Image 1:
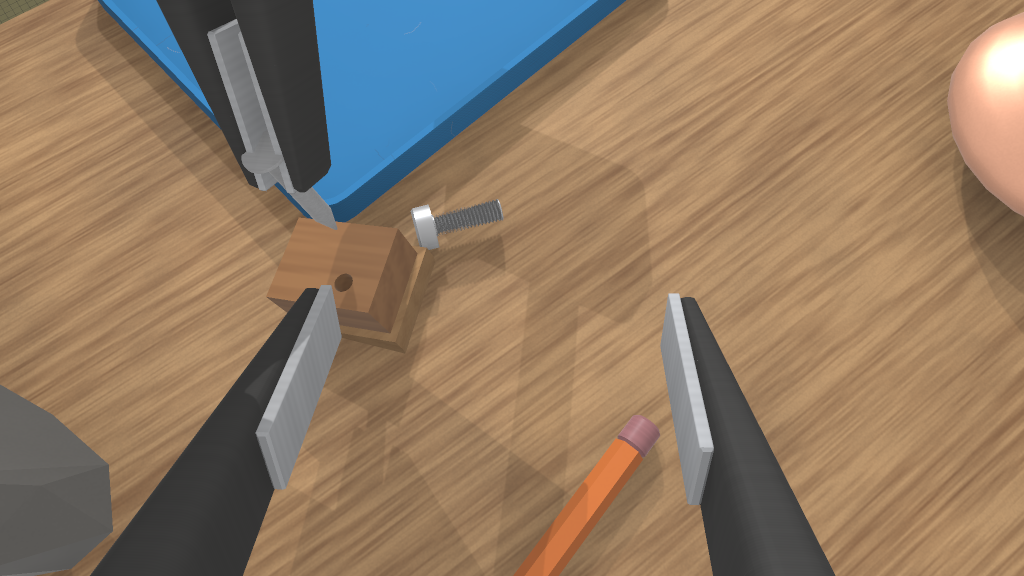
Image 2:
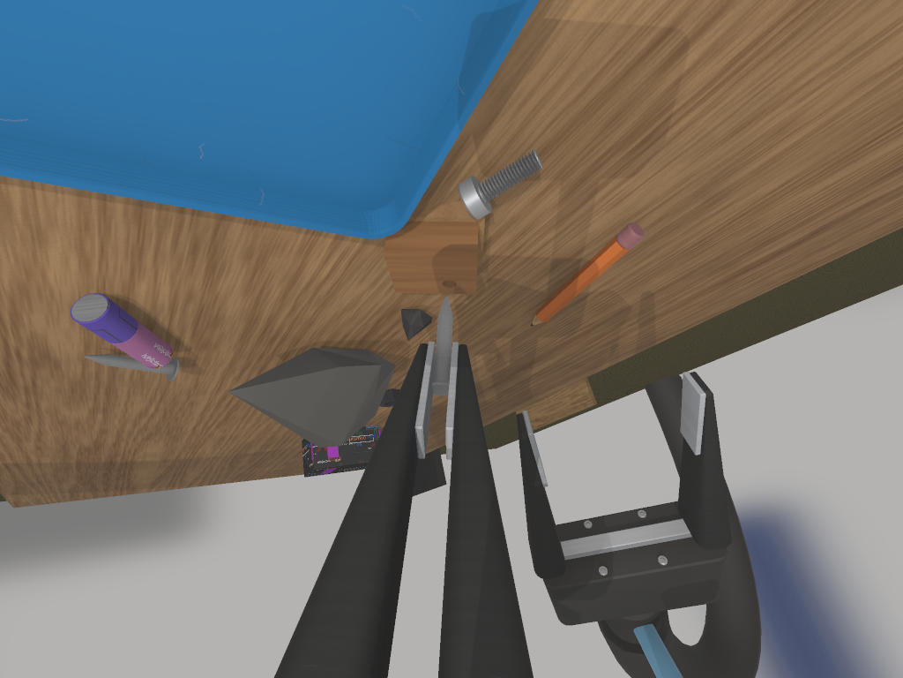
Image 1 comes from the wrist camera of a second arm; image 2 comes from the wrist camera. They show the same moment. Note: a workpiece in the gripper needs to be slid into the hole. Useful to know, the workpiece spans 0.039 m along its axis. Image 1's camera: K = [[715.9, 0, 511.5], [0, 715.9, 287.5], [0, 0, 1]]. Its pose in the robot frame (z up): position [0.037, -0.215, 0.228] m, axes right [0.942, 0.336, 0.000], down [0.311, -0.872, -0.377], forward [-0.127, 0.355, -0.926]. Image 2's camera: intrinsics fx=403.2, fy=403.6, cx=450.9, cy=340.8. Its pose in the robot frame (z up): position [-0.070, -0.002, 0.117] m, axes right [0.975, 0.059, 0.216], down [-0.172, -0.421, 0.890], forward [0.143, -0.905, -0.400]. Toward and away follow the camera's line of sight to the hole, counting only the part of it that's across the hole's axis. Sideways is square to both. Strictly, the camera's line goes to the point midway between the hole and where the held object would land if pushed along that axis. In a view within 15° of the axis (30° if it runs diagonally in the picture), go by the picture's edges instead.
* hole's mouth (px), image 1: [343, 282]
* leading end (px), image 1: [336, 228]
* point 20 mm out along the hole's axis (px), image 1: [311, 252]
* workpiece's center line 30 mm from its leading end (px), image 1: [283, 171]
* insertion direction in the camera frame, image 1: [0.25, 0.42, 0.87]
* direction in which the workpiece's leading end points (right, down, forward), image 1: [0.25, 0.43, 0.87]
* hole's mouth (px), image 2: [449, 284]
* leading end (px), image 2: [446, 296]
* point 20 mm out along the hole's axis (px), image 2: [447, 324]
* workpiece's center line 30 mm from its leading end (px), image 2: [442, 366]
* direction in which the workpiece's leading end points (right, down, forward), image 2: [0.05, -0.91, 0.41]
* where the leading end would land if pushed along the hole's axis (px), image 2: [448, 269]
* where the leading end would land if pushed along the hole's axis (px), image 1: [355, 249]
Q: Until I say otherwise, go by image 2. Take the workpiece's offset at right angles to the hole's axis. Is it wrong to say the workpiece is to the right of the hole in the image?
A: Yes
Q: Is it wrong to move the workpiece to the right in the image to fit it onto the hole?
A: No
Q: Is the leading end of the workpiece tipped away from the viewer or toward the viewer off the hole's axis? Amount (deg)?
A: away, 0.6°
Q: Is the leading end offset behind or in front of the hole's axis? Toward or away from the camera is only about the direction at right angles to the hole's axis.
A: in front
